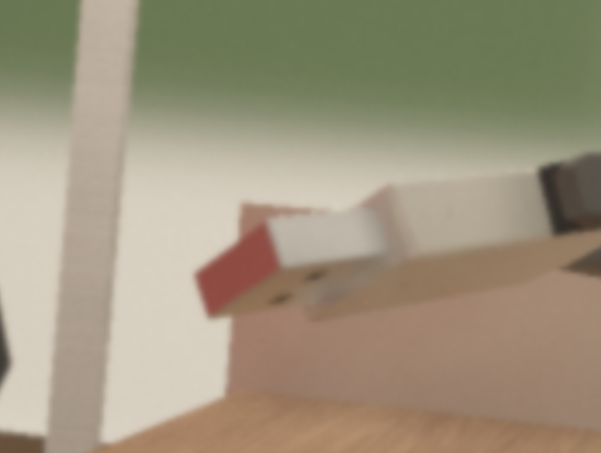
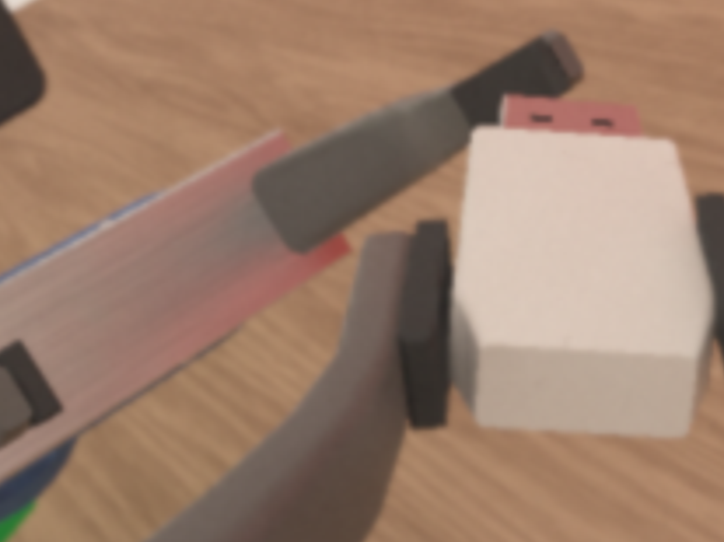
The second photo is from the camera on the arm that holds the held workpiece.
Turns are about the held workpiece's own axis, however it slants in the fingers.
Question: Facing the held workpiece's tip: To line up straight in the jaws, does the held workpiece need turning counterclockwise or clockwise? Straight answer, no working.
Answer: clockwise

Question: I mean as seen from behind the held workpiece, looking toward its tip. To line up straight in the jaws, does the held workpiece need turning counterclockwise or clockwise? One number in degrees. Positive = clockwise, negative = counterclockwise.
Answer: -10

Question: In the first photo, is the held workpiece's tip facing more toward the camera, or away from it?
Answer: toward

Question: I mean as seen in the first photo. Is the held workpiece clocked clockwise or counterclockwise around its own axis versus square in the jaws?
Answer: counterclockwise
